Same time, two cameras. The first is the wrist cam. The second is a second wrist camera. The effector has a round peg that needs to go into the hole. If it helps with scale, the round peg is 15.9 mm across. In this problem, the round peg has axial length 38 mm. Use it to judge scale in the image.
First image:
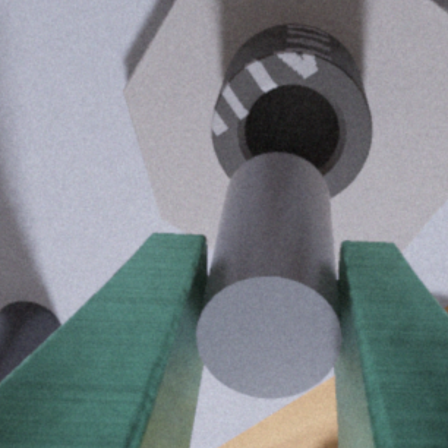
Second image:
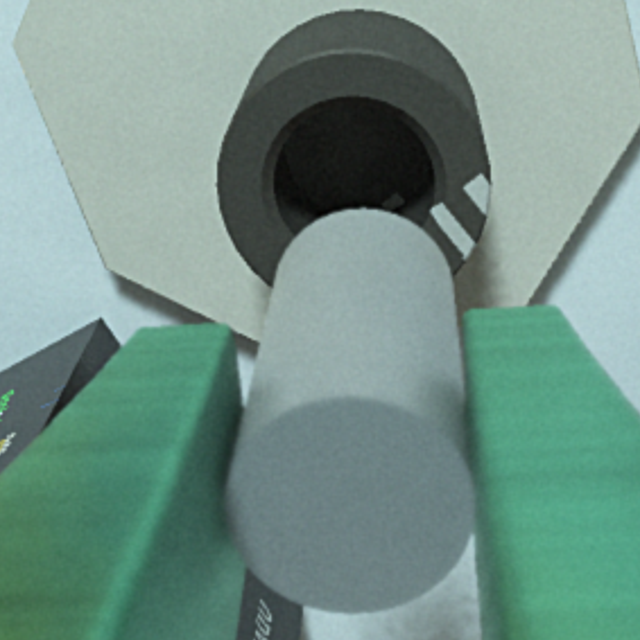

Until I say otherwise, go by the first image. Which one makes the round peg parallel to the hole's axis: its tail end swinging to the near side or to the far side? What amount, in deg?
0°
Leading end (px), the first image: (277, 202)
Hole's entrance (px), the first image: (292, 134)
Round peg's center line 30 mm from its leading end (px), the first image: (271, 302)
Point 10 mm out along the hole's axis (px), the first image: (291, 152)
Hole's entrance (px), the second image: (354, 189)
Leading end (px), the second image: (363, 295)
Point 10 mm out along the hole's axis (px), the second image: (351, 216)
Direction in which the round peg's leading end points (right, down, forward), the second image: [0.00, -0.45, 0.89]
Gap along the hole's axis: 33.1 mm
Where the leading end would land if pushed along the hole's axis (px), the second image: (370, 188)
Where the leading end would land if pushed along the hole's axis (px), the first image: (282, 133)
